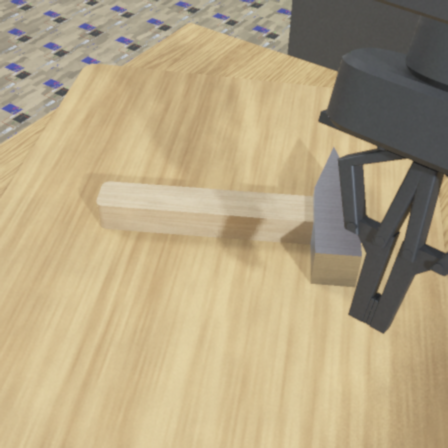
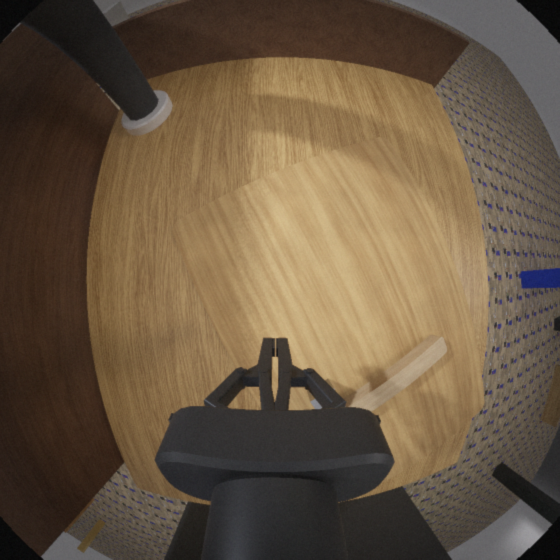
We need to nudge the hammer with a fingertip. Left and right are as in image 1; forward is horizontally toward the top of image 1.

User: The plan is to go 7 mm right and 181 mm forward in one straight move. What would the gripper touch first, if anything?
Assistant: Nothing
